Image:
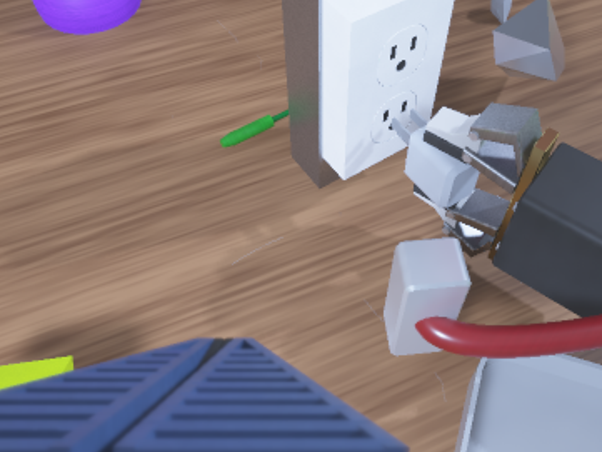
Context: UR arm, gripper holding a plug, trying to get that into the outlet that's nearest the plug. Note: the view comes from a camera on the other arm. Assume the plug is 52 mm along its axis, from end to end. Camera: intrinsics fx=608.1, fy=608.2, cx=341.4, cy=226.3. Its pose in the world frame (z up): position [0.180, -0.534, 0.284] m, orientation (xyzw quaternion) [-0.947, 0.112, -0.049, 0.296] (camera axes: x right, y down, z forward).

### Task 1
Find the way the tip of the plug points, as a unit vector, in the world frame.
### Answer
[-0.37, 0.93, 0.00]
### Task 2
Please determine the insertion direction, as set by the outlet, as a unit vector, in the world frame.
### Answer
[-0.37, 0.93, 0.00]
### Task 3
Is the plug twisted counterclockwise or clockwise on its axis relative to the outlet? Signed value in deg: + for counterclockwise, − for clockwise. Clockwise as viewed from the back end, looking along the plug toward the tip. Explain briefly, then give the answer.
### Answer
Across its tip, its midline runs from [390, 129] to [410, 118]
Matched to the outlet, that would run from [390, 129] to [410, 118]
So it's rolled about 0°
Final answer: 0
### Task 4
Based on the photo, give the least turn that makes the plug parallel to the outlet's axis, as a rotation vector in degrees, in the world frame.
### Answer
[0, 0, 0]
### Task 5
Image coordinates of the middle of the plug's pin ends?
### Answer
[400, 123]
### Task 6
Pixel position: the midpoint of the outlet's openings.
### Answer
[394, 117]
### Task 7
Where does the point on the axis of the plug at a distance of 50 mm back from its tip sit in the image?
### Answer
[461, 182]
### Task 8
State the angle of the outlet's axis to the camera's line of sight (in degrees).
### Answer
59°
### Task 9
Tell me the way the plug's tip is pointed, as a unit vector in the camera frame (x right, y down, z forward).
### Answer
[-0.58, -0.67, 0.46]
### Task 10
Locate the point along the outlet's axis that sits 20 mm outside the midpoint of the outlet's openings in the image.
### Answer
[417, 140]
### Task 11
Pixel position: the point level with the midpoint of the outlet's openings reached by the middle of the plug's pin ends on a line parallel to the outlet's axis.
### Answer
[394, 117]
